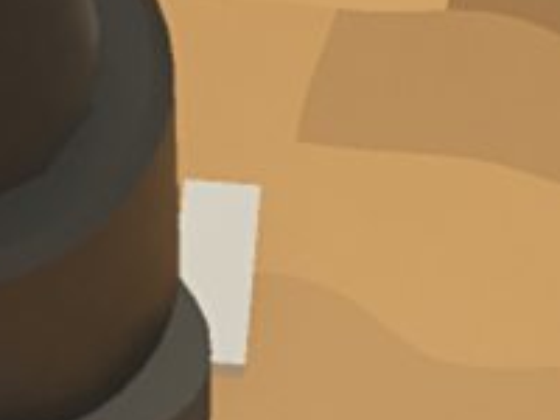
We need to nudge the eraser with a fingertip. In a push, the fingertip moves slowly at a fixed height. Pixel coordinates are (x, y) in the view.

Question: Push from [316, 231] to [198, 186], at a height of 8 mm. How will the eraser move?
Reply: It slides, and turns counterclockwise by about 30° (seen from above).
